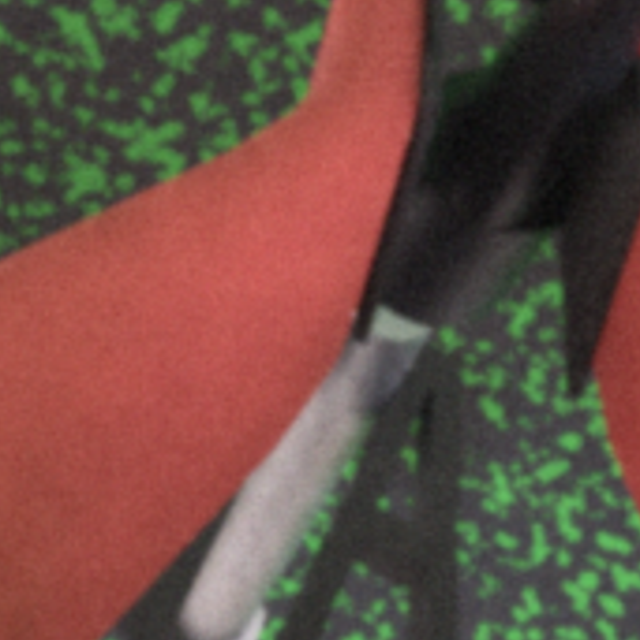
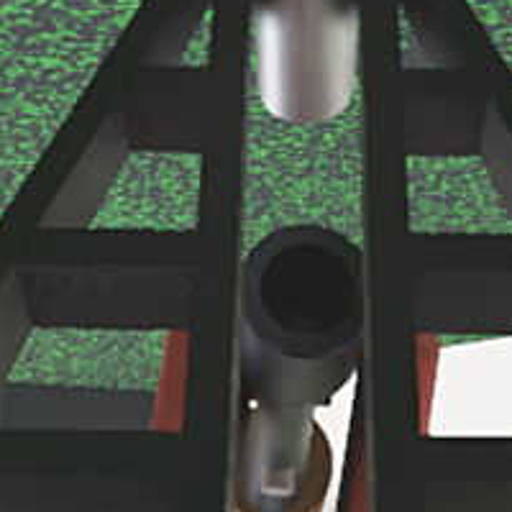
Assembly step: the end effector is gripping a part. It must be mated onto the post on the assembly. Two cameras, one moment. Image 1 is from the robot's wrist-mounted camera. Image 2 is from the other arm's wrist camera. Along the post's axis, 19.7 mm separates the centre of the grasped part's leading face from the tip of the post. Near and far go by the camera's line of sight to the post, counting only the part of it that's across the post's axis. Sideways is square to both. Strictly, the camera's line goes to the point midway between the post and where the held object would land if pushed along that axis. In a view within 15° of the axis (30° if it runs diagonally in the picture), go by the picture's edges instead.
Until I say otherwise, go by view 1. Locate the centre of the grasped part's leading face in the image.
[426, 249]
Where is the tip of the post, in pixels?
[394, 294]
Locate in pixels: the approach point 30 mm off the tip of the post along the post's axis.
[516, 82]
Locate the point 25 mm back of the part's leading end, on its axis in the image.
[577, 41]
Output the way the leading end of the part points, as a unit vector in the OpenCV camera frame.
[-0.38, 0.64, 0.67]
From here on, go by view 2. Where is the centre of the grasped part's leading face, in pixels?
[307, 288]
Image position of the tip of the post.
[305, 81]
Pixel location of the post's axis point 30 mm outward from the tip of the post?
[305, 256]
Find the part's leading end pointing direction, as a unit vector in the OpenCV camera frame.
[0.06, -0.56, -0.83]
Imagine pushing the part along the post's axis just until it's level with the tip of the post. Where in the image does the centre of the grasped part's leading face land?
[308, 173]
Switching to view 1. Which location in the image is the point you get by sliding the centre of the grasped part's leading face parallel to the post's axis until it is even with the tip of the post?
[351, 378]
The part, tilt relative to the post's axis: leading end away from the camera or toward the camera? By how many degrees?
toward, 4 degrees
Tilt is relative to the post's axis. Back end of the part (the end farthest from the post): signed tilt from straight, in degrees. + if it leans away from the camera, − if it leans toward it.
4°
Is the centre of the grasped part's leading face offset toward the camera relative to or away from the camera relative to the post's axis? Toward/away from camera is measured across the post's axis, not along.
toward
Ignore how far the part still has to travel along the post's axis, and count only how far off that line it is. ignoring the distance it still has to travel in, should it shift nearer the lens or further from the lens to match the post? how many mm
further from the lens, 8 mm
